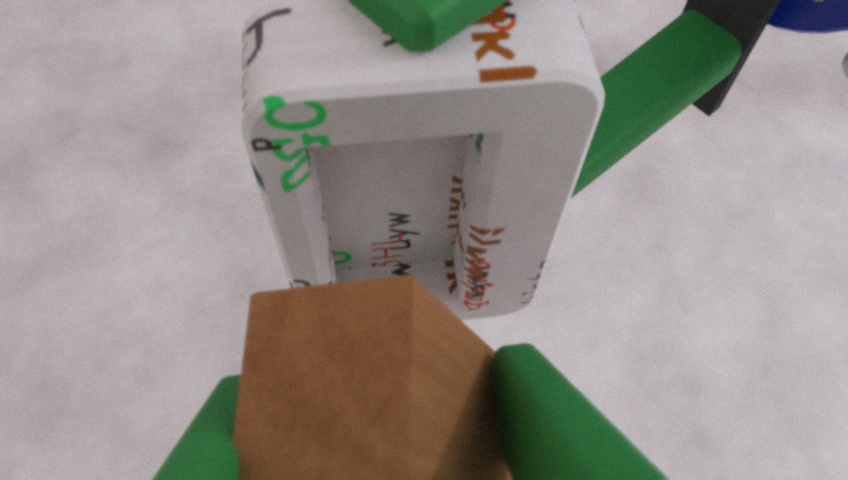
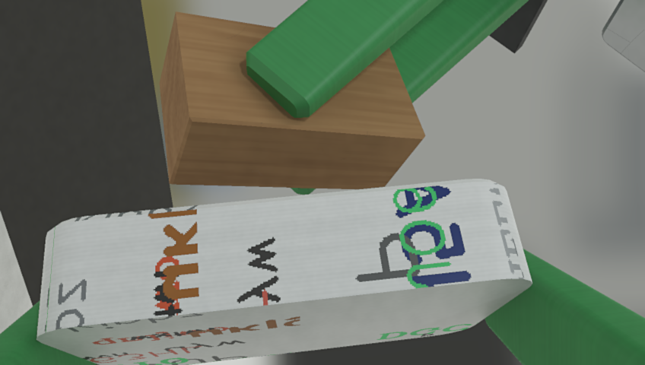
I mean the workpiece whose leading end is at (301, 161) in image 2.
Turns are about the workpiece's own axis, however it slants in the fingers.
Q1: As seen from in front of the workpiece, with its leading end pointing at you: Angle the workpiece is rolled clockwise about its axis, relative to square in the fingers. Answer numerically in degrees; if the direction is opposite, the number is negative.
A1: 23
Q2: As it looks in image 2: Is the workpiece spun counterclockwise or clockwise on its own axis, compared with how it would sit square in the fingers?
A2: clockwise
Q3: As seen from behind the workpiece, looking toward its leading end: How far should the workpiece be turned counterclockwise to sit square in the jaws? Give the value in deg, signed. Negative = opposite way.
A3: -23
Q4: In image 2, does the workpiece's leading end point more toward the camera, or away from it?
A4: toward
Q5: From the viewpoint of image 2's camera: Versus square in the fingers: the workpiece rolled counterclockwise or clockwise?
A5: clockwise
